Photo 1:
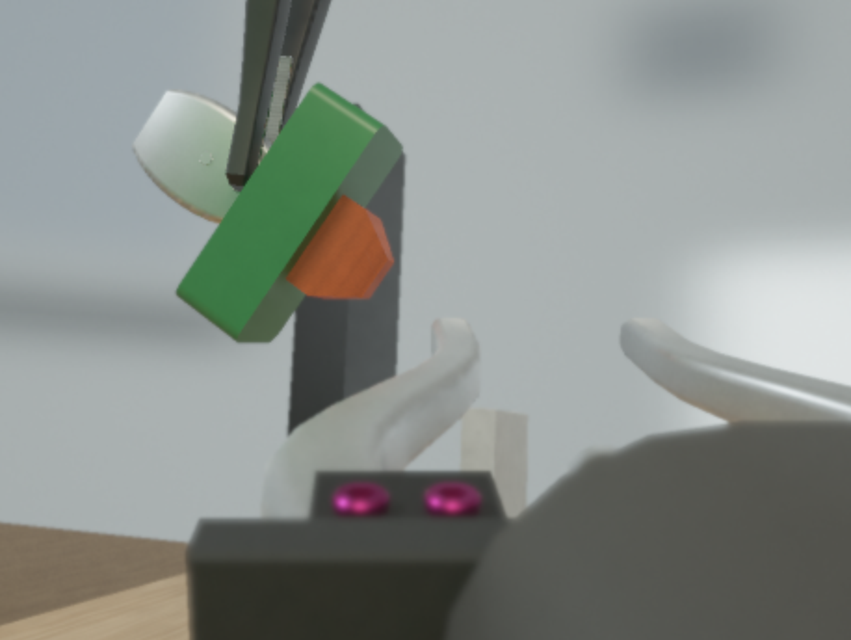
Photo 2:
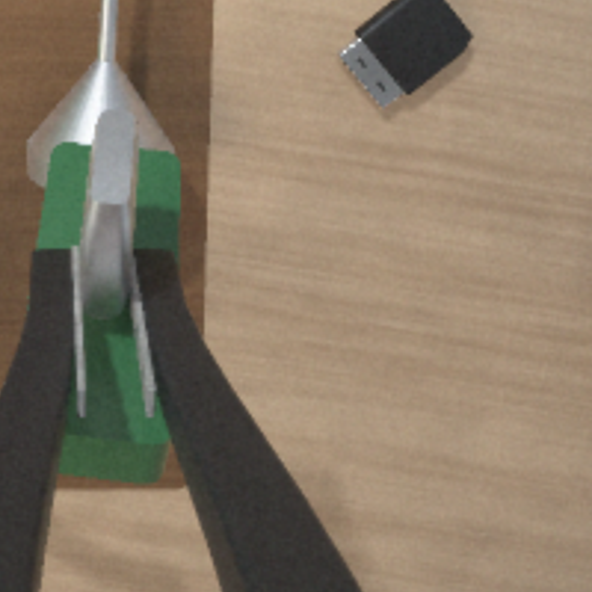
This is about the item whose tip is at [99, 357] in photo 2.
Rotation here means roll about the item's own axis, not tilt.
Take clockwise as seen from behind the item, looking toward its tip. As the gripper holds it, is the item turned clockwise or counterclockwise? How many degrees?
Clockwise, 7°
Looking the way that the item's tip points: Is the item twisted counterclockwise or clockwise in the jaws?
Clockwise
